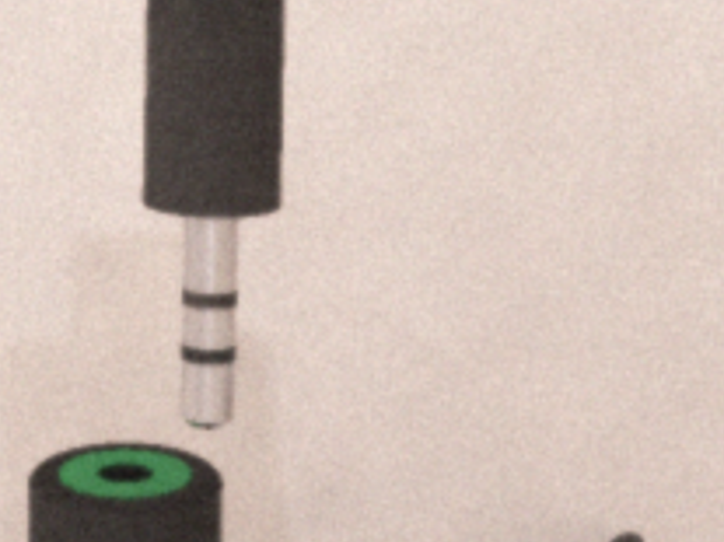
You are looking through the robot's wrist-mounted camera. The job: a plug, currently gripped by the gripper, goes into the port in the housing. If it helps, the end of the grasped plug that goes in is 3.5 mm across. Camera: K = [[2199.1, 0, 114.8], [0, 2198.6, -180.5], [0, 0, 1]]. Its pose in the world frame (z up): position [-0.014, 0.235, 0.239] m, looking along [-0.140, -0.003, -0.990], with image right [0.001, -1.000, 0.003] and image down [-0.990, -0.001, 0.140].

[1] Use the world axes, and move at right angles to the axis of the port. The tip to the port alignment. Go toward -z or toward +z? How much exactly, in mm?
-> -z, 1 mm

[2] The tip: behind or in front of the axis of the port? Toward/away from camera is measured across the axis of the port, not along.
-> In front

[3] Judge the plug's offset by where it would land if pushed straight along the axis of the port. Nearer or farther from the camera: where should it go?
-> farther

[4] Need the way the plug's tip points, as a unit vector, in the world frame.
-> [-0.99, 0.02, 0.12]

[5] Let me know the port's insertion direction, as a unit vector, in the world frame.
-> [-1.00, 0.00, 0.08]

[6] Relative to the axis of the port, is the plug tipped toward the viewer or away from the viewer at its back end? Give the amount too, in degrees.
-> Away, 2 deg

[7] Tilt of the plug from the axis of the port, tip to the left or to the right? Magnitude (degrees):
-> Left, 1 deg

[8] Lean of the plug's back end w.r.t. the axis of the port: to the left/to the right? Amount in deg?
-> Right, 1 deg

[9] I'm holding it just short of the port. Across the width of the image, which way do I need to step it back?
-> To the left.

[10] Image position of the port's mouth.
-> [125, 473]

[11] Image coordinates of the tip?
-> [207, 423]

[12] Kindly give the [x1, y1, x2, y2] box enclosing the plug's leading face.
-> [188, 417, 226, 429]

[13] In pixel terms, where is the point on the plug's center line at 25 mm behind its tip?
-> [215, 31]

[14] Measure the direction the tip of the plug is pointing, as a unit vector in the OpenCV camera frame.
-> [-0.02, 1.00, 0.02]

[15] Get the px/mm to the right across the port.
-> 15.6

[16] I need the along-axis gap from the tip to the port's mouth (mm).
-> 4 mm

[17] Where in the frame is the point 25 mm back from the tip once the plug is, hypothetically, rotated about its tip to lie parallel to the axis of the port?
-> [208, 33]

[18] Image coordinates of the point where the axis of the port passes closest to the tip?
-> [125, 417]

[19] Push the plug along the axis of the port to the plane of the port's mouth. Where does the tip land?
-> [207, 480]
